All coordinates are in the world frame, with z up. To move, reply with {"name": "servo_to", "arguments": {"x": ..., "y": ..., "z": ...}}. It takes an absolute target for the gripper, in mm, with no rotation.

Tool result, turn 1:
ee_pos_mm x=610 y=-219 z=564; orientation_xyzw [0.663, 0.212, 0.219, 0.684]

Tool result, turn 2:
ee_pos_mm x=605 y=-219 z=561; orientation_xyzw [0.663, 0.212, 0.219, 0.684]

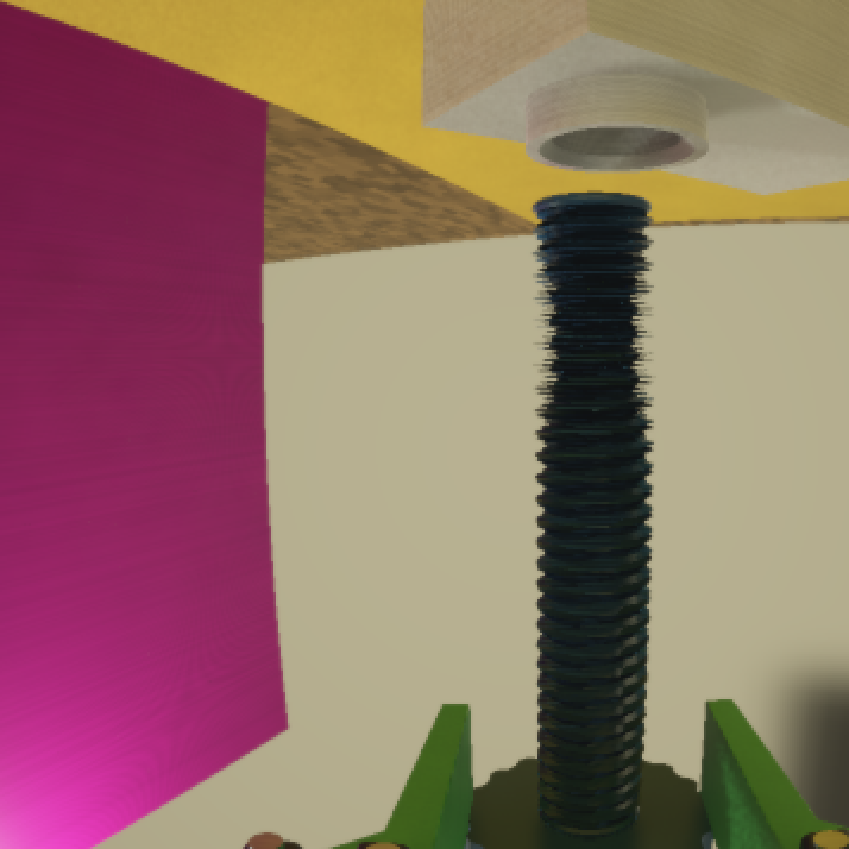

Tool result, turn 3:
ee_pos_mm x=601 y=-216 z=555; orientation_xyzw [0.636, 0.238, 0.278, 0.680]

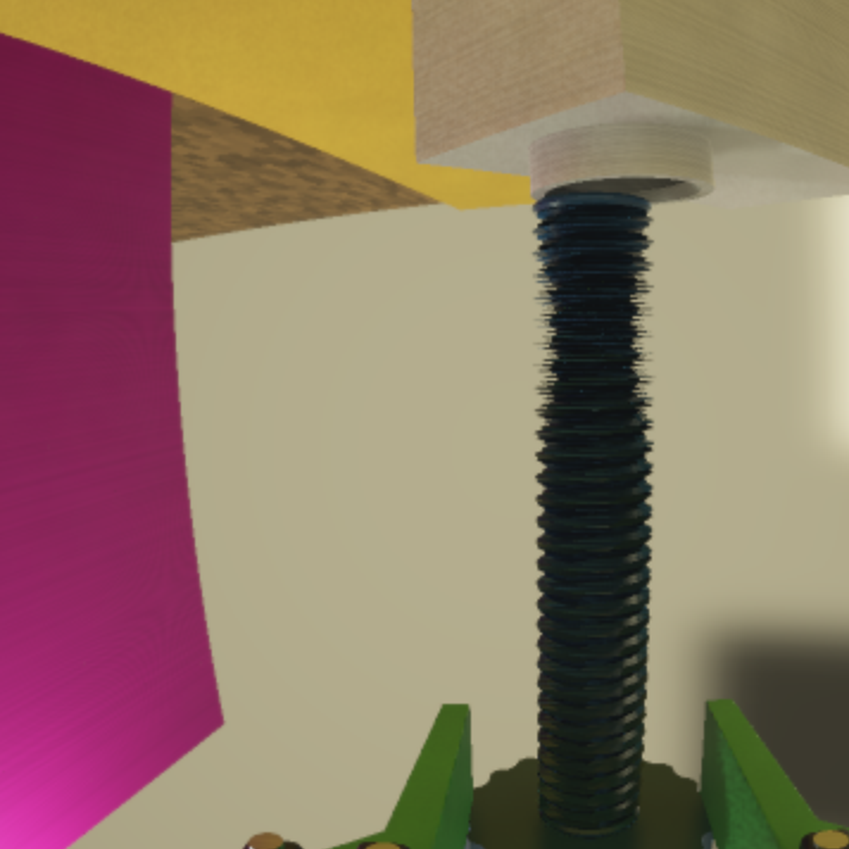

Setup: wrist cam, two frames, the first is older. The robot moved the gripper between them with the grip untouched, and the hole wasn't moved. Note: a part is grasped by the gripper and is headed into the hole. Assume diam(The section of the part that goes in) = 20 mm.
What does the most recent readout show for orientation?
[0.636, 0.238, 0.278, 0.680]
